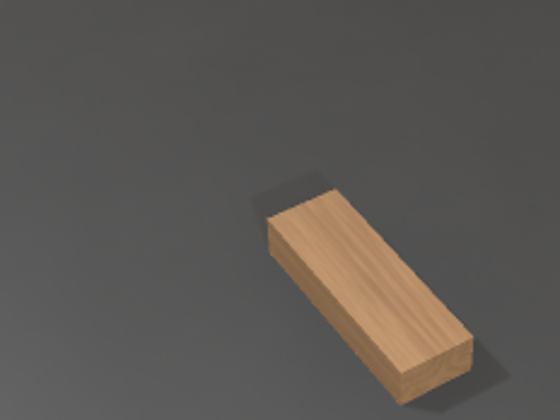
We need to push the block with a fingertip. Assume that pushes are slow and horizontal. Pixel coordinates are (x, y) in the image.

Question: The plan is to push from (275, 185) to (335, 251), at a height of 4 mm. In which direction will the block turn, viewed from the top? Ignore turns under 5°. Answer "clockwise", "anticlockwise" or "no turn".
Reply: no turn
